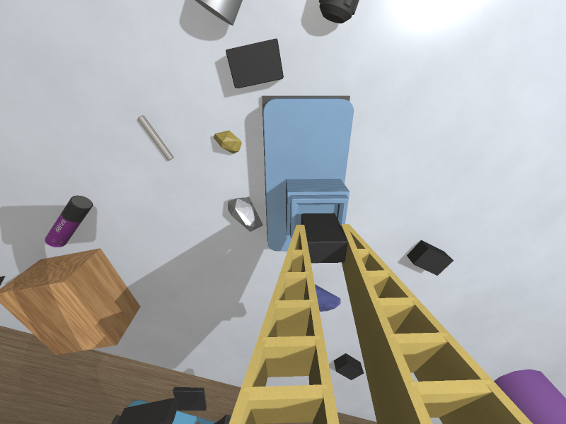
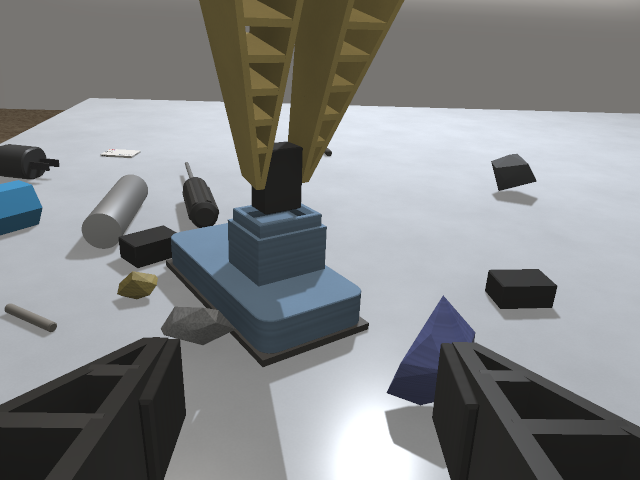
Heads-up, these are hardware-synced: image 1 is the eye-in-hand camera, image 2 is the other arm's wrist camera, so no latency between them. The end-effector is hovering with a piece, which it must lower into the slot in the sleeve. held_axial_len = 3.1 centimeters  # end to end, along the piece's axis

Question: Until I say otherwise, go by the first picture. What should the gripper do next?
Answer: It's lined up and straight, so guide it straight in.
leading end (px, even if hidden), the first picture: (317, 222)
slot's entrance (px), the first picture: (318, 219)
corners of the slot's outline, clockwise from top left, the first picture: (298, 206), (340, 205), (337, 231), (297, 232)
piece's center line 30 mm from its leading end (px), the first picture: (326, 252)
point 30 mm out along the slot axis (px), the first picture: (328, 248)
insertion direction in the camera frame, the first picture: [-0.03, -0.46, 0.89]
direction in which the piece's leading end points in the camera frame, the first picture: [-0.03, -0.46, 0.89]
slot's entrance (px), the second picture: (277, 210)
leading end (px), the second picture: (276, 207)
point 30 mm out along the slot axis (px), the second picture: (277, 151)
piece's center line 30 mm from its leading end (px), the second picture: (276, 147)
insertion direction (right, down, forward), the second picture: [-0.04, 0.92, 0.39]
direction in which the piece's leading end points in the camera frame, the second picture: [-0.04, 0.92, 0.39]
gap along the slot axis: 2.1 mm
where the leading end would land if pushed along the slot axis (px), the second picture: (276, 211)
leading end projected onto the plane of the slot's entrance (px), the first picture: (316, 220)
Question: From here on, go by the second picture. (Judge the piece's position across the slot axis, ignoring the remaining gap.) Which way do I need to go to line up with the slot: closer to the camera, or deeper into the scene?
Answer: Deeper into the scene.
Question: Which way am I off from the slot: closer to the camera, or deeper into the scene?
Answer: Closer to the camera.
